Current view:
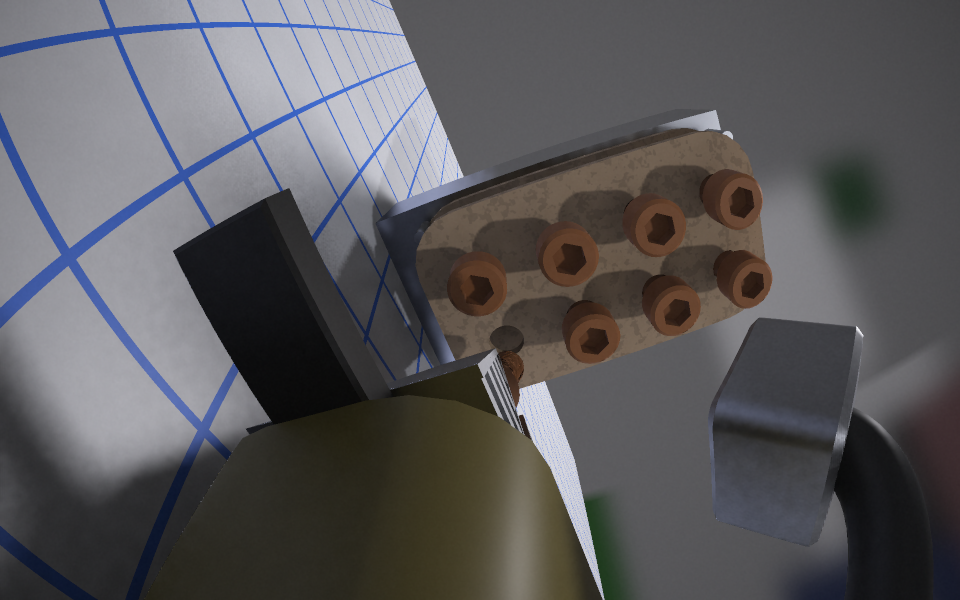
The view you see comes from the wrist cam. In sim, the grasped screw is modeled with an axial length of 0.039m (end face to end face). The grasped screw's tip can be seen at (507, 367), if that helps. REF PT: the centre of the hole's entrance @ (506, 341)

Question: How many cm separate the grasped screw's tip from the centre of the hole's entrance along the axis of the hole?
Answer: 1.7 cm
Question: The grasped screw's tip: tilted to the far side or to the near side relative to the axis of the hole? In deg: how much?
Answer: Far side, 18.2°
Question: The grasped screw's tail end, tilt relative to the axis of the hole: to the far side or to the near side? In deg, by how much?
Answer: Near side, 18.2°
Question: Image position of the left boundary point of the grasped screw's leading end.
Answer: (490, 367)
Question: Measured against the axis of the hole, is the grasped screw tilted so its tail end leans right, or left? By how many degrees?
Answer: Left, 12.3°
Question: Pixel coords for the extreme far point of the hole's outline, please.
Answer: (507, 356)
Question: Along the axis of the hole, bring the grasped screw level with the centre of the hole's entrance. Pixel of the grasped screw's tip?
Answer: (506, 343)
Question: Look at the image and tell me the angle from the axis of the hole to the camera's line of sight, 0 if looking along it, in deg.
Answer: 28.5°
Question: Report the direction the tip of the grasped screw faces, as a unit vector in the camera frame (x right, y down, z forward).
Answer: [0.26, -0.10, 0.96]
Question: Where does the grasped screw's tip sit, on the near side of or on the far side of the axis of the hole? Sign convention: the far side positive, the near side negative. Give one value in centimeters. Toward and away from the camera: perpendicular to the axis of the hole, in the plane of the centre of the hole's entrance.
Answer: +0.1
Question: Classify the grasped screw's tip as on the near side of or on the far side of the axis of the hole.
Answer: Far side
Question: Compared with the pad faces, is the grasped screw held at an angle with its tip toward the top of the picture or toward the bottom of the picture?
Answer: Down
